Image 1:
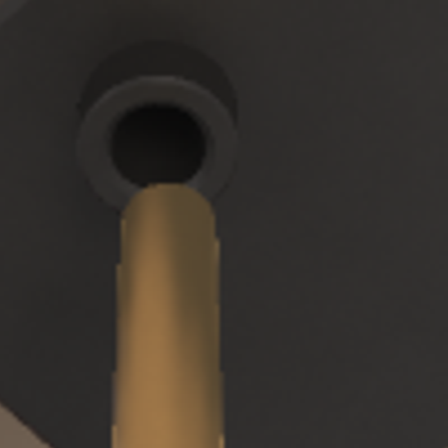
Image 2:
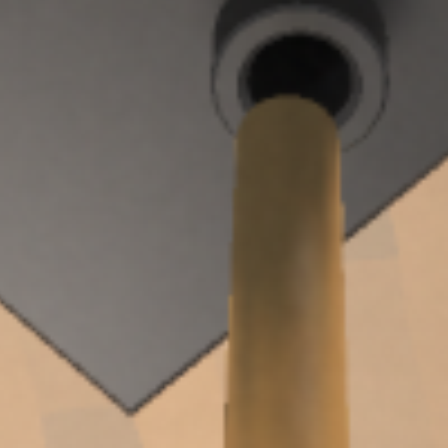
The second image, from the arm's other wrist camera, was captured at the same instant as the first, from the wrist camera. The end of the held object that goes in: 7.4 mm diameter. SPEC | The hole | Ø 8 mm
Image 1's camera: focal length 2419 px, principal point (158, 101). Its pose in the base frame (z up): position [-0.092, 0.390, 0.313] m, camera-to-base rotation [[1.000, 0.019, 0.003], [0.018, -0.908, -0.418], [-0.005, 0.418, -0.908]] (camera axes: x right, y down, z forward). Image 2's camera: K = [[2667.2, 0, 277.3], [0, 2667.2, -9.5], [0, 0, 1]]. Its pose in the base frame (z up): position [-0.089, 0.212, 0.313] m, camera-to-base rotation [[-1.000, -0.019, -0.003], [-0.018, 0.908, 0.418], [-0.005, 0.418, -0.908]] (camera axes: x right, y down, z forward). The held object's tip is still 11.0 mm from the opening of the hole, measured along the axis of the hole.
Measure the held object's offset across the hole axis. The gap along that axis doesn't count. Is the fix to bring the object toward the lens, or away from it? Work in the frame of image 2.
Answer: Away from the lens, 1.1 mm.
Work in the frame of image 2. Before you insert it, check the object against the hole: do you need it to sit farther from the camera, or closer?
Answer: Farther
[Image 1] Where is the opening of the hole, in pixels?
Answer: (157, 151)
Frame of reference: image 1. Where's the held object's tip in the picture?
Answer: (168, 225)
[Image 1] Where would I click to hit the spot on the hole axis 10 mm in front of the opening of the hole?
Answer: (157, 207)
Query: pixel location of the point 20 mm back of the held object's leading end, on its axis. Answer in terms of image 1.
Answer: (168, 355)
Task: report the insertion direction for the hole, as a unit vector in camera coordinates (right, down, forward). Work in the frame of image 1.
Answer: [0.01, -0.42, 0.91]
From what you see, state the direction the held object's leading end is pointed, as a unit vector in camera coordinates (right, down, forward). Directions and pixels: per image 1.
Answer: [0.01, -0.42, 0.91]
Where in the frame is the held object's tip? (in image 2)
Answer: (287, 142)
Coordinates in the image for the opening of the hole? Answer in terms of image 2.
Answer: (299, 86)
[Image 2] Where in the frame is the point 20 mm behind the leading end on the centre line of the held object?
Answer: (287, 287)
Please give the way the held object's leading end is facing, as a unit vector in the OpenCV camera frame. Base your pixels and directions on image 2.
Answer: [0.01, -0.42, 0.91]
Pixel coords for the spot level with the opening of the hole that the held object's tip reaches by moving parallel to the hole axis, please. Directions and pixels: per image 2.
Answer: (288, 73)
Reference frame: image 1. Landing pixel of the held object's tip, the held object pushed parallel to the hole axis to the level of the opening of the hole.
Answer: (168, 163)
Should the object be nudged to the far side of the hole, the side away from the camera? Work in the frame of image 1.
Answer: No
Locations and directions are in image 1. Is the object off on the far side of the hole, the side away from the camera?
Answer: Yes
